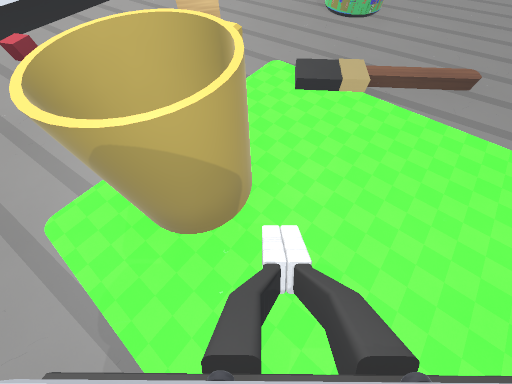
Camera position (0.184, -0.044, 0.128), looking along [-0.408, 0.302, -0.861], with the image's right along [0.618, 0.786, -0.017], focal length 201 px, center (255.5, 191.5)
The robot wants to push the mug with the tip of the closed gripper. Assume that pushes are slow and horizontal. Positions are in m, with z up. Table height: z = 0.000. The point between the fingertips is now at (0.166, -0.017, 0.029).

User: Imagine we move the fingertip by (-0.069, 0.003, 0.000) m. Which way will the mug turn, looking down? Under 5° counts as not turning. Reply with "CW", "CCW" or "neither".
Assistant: CCW
